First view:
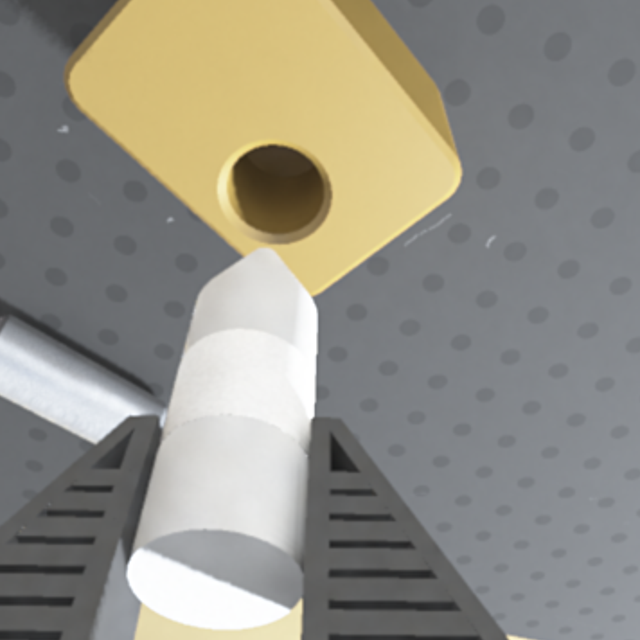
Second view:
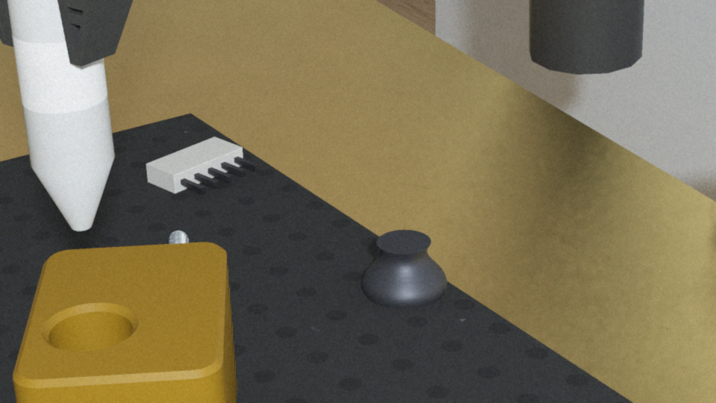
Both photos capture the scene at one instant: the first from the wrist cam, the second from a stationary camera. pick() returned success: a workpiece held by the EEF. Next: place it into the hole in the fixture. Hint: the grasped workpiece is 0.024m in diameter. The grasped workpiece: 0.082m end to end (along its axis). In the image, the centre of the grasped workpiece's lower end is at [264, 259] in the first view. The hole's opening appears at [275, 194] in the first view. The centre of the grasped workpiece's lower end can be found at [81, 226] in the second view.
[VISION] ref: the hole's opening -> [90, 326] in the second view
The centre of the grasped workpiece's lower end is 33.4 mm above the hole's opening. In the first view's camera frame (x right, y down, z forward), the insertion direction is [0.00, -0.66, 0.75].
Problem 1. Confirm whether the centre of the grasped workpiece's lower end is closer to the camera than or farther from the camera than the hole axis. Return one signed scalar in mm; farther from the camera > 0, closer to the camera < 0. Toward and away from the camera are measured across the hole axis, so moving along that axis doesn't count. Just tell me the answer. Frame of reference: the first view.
-1.5
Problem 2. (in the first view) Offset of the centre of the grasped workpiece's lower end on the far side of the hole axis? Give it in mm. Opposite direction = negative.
-1.5
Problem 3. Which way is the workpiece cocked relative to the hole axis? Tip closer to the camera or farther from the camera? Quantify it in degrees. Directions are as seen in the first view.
0°
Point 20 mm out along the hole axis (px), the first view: [269, 234]
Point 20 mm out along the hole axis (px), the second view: [82, 268]
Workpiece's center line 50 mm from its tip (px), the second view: [60, 67]
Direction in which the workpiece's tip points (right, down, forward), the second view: [0.04, 0.90, 0.43]
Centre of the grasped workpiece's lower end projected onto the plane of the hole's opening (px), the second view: [93, 324]
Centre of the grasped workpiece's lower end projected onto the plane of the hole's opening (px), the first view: [274, 189]
